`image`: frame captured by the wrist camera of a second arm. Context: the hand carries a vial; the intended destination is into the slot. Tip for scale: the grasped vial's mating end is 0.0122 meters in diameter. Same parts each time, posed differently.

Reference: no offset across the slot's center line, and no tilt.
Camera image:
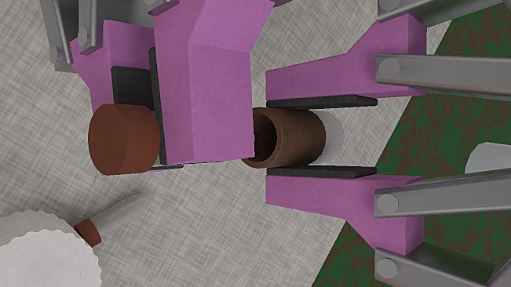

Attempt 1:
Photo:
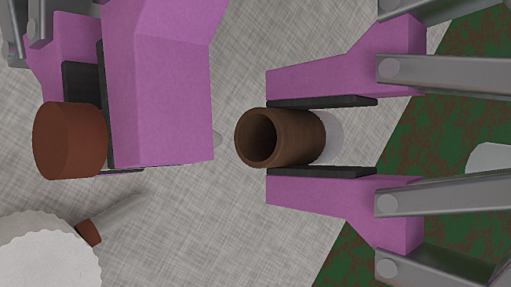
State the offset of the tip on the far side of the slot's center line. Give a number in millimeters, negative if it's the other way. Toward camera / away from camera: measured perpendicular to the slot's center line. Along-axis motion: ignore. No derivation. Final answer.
0.0
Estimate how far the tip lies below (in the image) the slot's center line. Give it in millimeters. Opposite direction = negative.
0.2
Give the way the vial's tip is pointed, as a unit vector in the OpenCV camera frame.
[0.76, -0.04, 0.65]

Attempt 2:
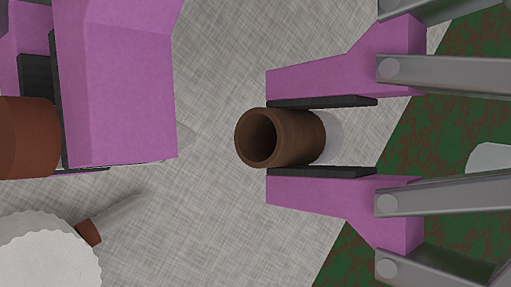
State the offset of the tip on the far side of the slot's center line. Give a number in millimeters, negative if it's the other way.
0.1
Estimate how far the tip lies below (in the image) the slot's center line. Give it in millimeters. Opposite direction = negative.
-0.5
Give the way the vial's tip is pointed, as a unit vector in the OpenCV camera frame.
[0.76, -0.04, 0.65]

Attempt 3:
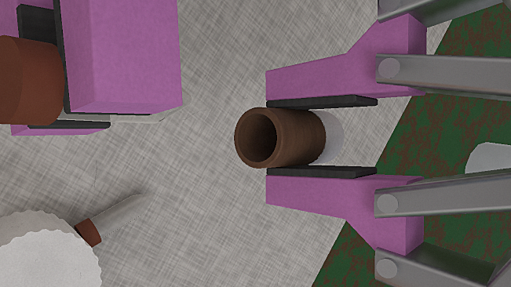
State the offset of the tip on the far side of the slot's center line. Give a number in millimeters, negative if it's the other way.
1.8
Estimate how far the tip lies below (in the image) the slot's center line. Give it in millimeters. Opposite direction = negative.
-9.2
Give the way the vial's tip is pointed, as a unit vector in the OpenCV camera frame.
[0.70, -0.03, 0.71]

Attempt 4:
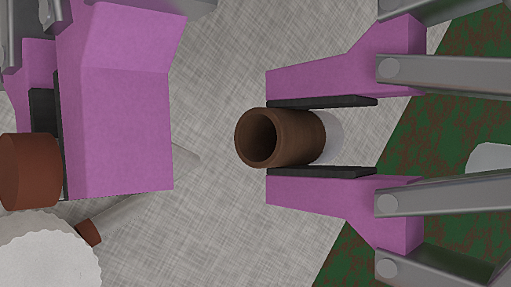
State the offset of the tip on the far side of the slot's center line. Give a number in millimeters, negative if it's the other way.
1.7
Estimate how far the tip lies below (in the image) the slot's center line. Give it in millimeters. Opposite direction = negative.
5.4
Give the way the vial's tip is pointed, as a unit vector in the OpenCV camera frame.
[0.81, -0.05, 0.58]

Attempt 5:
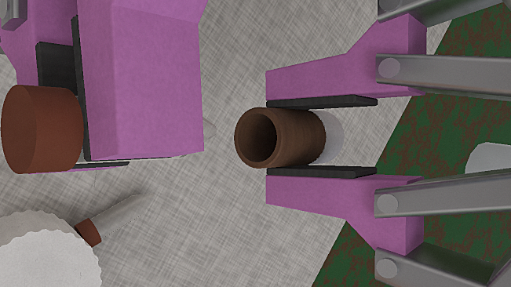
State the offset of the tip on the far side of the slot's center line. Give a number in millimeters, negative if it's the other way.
-5.6
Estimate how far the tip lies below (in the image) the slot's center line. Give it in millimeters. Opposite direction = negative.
-1.9
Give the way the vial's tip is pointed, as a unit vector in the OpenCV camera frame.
[0.76, -0.04, 0.65]

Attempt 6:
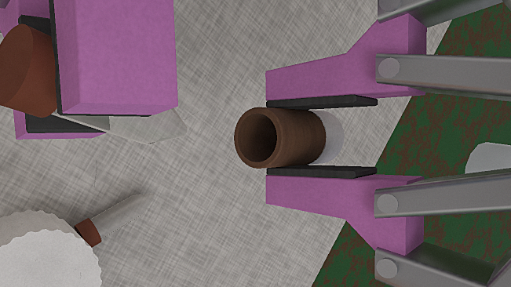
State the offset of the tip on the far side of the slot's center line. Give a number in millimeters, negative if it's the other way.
4.0
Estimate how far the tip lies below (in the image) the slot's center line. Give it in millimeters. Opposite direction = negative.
-1.9
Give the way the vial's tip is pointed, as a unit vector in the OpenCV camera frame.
[0.68, 0.20, 0.71]

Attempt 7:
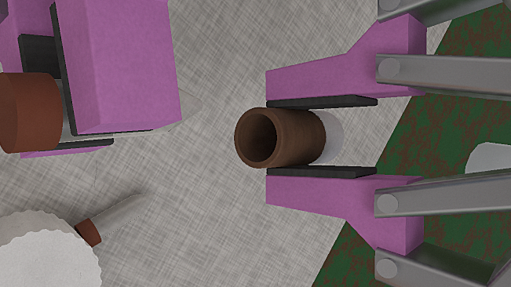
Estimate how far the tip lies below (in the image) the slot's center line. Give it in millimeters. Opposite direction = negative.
-8.0
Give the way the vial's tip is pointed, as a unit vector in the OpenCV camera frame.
[0.81, -0.10, 0.58]
